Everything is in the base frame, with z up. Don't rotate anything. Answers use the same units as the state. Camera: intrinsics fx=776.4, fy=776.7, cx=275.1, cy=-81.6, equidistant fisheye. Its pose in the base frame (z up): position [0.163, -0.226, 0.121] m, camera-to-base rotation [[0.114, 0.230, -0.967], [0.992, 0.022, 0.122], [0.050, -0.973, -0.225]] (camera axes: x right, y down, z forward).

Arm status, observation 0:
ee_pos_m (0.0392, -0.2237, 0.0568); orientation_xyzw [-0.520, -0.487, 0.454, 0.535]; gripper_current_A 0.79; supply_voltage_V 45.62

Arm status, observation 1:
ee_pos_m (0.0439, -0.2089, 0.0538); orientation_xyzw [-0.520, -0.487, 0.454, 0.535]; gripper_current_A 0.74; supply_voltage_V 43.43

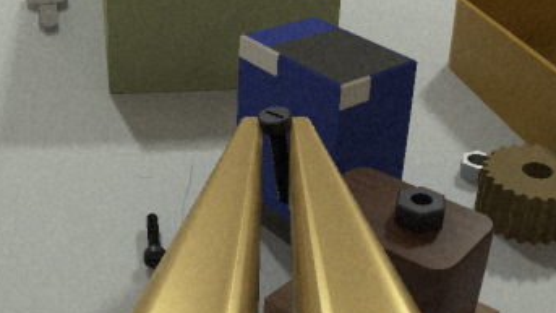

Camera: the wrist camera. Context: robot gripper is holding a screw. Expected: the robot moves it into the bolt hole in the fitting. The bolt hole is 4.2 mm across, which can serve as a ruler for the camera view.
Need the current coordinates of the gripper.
(0.0439, -0.2089, 0.0538)
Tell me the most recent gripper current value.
0.74 A
